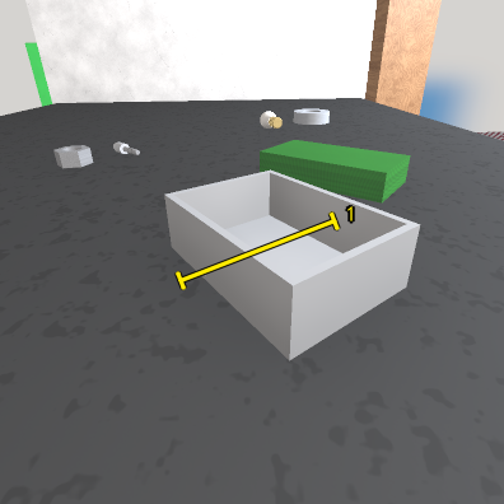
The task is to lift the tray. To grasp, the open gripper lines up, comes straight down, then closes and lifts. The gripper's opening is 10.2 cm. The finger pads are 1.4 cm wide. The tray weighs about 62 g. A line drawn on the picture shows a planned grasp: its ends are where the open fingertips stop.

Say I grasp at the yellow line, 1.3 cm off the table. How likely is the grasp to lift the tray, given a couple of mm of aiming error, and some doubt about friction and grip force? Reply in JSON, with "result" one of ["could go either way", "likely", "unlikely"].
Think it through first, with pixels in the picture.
Open fingertips: (180, 280) and (334, 221)
Way in: clear.
The fingers overlap it by 2.1 cm from their tips.
Width at the pads: 7.6 cm
Once gripped, the pads press on it head-on.
Weight: about 62 g
Center of mass: (277, 245), 0.2 cm horizontally from the middle of where it's gripped
The pads can hold that.
Answer: {"result": "likely"}
